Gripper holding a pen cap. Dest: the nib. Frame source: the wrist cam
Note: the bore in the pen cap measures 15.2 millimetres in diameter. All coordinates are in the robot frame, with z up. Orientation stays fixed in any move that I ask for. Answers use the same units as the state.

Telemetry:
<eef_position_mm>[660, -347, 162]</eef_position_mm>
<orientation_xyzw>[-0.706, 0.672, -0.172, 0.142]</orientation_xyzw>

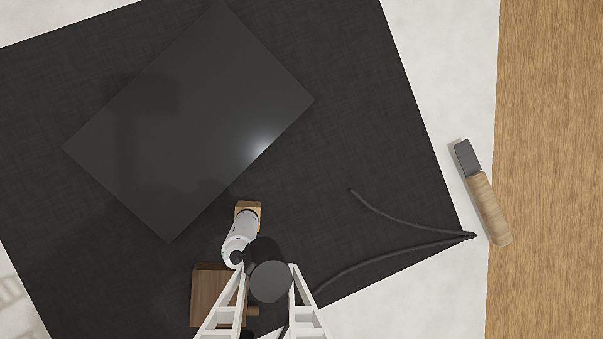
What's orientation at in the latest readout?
[-0.706, 0.672, -0.172, 0.142]
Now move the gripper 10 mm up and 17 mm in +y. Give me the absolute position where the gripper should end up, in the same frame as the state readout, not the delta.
[660, -330, 172]
